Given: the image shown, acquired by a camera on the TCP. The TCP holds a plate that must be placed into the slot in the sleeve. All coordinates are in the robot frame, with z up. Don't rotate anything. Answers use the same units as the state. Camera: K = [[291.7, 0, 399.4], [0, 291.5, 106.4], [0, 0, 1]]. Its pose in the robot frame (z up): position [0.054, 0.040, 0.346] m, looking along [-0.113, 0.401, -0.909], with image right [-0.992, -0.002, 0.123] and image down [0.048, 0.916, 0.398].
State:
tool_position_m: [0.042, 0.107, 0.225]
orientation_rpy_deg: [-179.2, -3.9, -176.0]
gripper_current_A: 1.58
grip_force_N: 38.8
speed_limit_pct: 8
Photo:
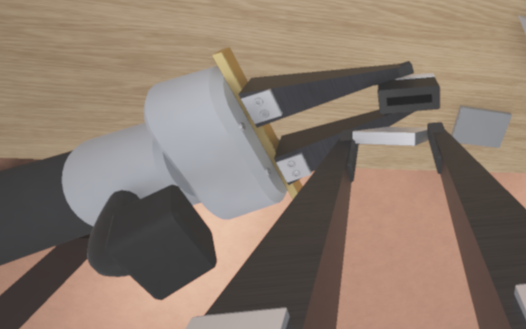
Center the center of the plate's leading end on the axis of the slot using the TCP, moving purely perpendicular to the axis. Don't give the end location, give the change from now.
[-0.001, -0.007, 0.000]
